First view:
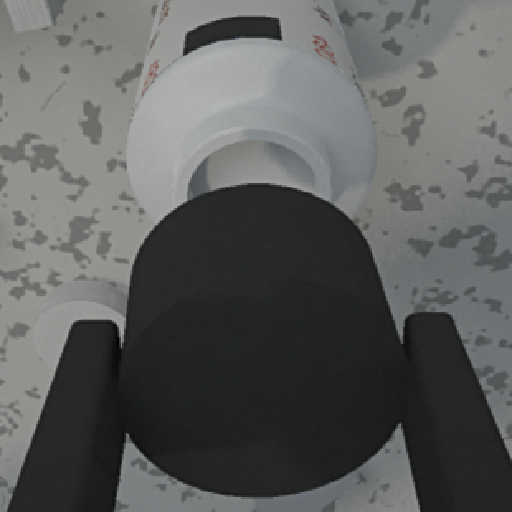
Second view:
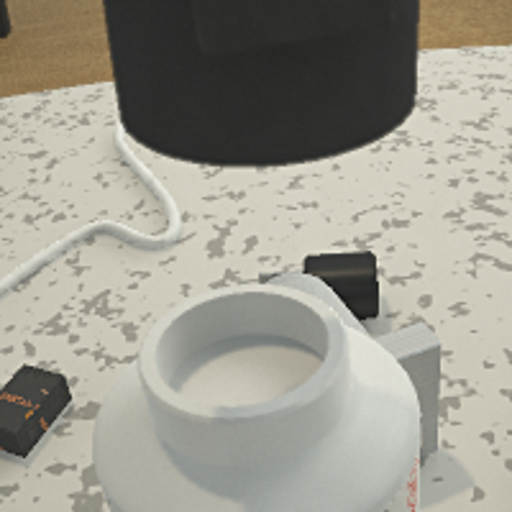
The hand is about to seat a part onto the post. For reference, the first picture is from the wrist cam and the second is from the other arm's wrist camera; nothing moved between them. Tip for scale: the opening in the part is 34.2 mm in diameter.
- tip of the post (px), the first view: [253, 198]
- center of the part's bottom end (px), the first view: [253, 289]
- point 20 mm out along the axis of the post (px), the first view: [255, 257]
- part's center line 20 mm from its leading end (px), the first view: [262, 378]
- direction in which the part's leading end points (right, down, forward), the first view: [-0.04, -0.46, 0.89]
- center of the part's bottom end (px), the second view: [267, 95]
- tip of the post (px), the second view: [241, 344]
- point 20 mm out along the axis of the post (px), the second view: [224, 235]
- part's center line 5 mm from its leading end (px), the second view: [265, 61]
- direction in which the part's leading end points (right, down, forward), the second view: [-0.01, 0.78, 0.63]
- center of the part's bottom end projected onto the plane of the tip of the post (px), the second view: [291, 330]
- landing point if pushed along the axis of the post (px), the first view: [248, 164]
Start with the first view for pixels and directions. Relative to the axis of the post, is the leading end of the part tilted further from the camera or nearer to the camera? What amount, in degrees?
further, 1 degree
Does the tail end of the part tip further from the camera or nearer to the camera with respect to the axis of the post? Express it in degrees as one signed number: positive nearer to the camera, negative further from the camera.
1
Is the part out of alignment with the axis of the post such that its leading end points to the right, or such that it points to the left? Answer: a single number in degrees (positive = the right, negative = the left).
-2
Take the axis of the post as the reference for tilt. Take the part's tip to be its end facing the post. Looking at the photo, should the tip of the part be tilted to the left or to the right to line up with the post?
To the right.
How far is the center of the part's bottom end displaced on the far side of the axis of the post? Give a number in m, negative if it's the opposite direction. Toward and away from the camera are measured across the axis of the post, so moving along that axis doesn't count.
-0.0082
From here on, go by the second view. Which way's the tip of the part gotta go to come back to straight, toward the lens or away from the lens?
Toward
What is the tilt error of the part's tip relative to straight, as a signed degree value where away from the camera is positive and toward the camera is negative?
+2°
